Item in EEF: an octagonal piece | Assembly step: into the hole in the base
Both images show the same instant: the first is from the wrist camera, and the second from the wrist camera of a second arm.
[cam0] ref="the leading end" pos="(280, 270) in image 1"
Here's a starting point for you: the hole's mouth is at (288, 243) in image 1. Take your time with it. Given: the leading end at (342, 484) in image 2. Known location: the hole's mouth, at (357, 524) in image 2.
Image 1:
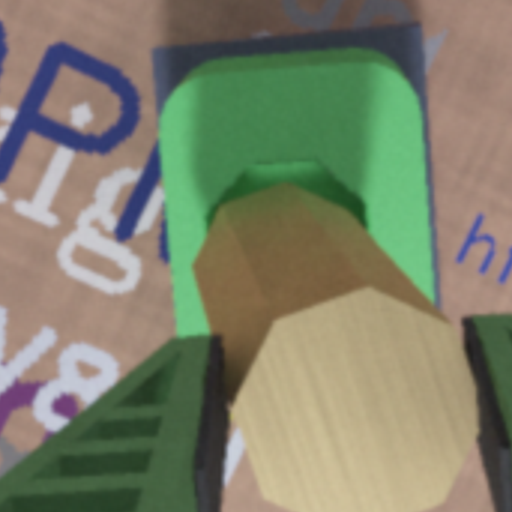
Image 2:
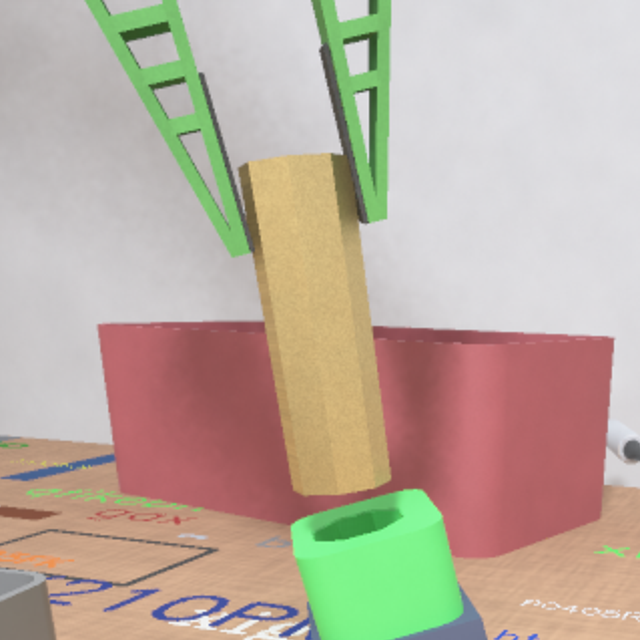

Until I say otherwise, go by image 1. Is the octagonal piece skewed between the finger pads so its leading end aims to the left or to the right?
Left

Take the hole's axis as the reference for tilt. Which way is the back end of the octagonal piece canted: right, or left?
It's canted right.

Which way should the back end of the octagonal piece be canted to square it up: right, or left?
It should be canted left.

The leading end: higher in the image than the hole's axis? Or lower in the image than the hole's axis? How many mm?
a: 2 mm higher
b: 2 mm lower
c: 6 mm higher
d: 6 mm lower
b

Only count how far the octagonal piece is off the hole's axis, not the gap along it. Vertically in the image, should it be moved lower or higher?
Higher

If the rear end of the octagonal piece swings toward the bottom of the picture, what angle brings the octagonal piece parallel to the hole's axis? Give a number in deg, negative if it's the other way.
+1
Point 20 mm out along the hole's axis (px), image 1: (286, 269)
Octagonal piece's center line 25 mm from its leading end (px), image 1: (299, 305)
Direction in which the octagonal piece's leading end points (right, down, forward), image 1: [-0.09, -0.12, 0.99]
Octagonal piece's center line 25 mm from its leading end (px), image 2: (328, 391)
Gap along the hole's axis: 12 mm
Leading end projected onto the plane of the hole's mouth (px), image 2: (354, 526)
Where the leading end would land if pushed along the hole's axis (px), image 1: (281, 254)

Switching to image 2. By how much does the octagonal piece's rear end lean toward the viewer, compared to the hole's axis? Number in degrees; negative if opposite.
-1

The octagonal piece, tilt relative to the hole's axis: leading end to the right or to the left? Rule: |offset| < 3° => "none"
Left

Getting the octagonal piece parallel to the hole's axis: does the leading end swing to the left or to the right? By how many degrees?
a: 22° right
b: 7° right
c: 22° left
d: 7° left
b
